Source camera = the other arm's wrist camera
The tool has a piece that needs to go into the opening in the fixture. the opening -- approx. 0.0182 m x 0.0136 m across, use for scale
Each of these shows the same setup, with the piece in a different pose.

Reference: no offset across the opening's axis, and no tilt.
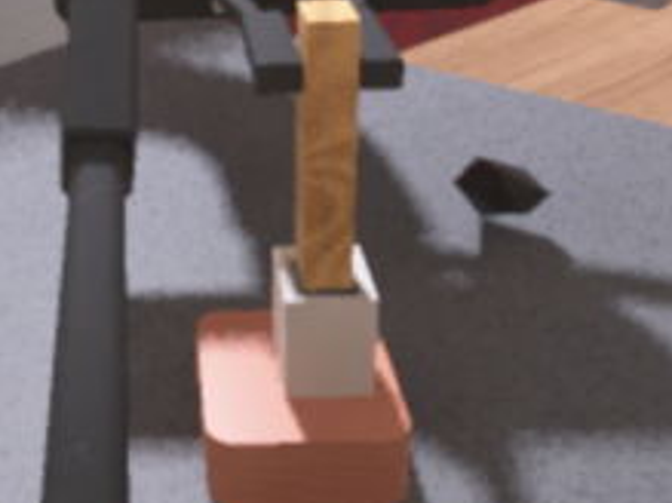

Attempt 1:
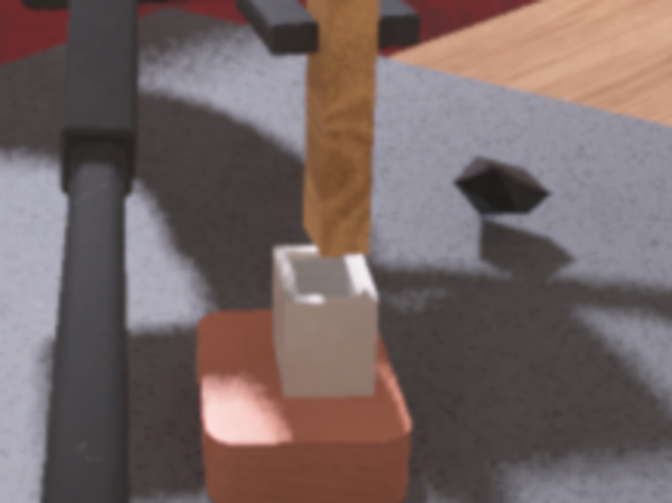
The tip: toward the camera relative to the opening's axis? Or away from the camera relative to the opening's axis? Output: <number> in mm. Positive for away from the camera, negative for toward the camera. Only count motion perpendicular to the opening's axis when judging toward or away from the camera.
-3.7
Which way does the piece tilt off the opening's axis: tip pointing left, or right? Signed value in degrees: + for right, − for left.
0
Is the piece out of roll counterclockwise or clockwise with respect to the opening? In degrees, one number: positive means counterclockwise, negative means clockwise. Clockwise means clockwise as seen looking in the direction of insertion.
6
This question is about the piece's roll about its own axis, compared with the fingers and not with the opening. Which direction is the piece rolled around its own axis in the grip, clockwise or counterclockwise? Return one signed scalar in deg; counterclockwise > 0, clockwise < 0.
-1
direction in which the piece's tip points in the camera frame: [0.06, 0.93, 0.35]

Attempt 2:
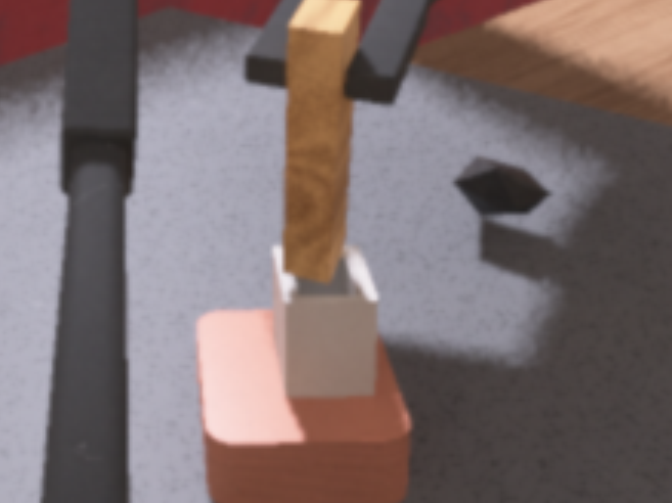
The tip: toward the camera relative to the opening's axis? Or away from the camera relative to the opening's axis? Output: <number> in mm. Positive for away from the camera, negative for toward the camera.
-0.8
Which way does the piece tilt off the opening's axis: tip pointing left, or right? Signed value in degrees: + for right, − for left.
-1
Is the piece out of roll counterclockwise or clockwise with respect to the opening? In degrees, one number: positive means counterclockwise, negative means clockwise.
-23
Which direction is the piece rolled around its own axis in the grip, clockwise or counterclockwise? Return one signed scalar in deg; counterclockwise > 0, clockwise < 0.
0
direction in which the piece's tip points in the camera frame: [0.07, 0.86, 0.50]
